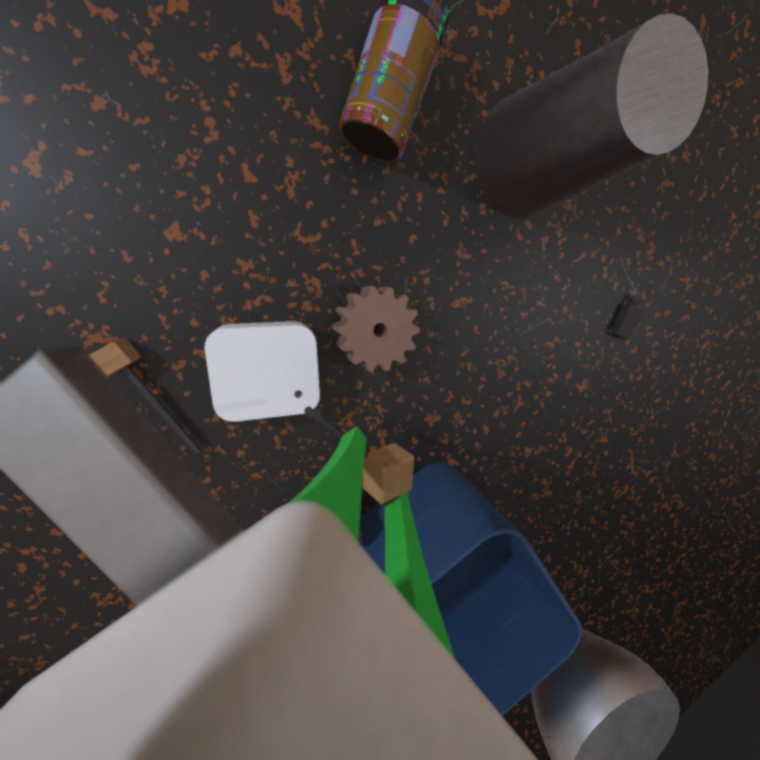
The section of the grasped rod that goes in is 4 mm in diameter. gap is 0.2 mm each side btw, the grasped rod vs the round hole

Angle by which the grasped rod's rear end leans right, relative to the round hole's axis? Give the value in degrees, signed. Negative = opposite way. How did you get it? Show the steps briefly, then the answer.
Tip at (307, 409)
50 mm back along its center line: (366, 455)
If it were straight, that would be at (320, 455)
The difference has a component of 45.2 px right
At about 2.73 px/mm, that's 45.2 / 2.73 = 16.6 mm
Its rear end leans asin(16.6 / 50) = 19° that way, so its tip points left
So: 19
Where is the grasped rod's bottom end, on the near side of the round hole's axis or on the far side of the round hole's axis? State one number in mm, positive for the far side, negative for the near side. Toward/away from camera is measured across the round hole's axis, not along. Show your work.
Tip at (307, 409), round hole at (298, 394)
Gap along the axis ≈ 18.5 mm
Pushed straight in, it lands at (304, 398)
Its miss has a component of 6.0 px to the far side
Scale that way ≈ 1.79 px/mm
Offset = 6.0 / 1.79 = 3.4 mm
So: 3.4
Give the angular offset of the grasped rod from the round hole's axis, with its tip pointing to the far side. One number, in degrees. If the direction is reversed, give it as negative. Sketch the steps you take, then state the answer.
Tip at (307, 409)
50 mm back along its center line: (366, 455)
If it were straight, that would be at (320, 455)
The difference has a component of 18.7 px to the far side
At about 2.43 px/mm, that's 18.7 / 2.43 = 7.7 mm
Its rear end leans asin(7.7 / 50) = 9° that way, so its tip points to the near side
So: -9
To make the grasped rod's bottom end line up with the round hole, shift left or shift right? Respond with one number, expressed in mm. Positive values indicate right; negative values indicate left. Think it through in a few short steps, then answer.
Tip at (307, 409), round hole at (298, 394)
Gap along the axis ≈ 18.5 mm
Pushed straight in, it lands at (304, 398)
Its miss has a component of 4.6 px right
Scale that way ≈ 1.92 px/mm
Offset = 4.6 / 1.92 = 2.4 mm
So: -2.4
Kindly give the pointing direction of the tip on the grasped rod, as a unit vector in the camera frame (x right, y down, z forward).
[-0.60, -0.29, 0.74]
